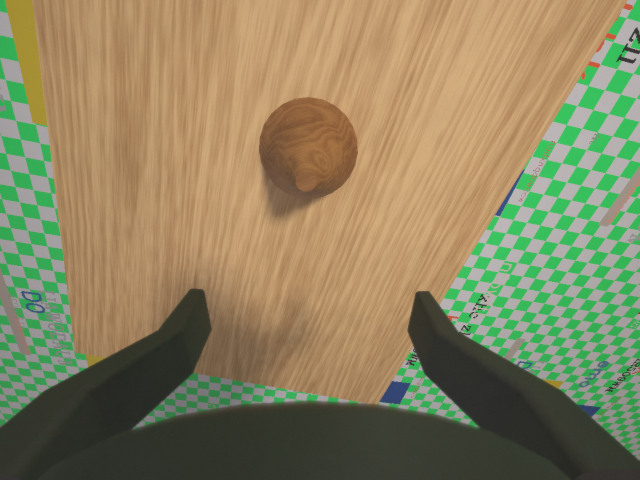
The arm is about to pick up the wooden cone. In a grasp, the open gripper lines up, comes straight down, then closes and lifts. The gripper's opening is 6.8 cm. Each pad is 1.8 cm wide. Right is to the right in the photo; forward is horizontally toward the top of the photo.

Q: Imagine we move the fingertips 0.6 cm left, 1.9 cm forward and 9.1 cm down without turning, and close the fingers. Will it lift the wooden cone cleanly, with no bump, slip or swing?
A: Yes.

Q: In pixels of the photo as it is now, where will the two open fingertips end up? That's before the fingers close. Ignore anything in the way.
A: (243, 179) and (360, 181)

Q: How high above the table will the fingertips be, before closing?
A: 5.8 cm

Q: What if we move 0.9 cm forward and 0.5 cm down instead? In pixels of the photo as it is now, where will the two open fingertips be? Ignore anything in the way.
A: (208, 279) and (410, 281)

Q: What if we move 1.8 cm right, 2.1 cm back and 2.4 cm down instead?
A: (276, 310) and (429, 311)

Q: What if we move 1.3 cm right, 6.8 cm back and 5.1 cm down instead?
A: (278, 341) and (391, 341)

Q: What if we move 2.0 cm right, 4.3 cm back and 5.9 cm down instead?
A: (287, 298) and (404, 299)
